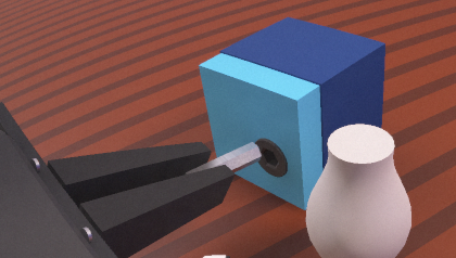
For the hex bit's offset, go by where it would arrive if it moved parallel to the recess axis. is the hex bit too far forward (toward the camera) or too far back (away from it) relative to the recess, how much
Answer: too far forward, 6.6 mm

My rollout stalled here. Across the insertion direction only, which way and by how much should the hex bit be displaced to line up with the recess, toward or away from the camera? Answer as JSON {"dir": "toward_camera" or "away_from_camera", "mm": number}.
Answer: {"dir": "away_from_camera", "mm": 6.6}

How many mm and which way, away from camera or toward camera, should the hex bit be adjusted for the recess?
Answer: 6.6 mm away from the camera.

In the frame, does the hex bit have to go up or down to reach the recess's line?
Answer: It has to go down in the frame.

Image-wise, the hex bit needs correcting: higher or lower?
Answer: Lower

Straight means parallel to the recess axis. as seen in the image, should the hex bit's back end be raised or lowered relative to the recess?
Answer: it should be lowered.

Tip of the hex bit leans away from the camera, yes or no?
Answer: No

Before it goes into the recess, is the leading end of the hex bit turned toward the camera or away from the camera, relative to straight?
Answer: toward
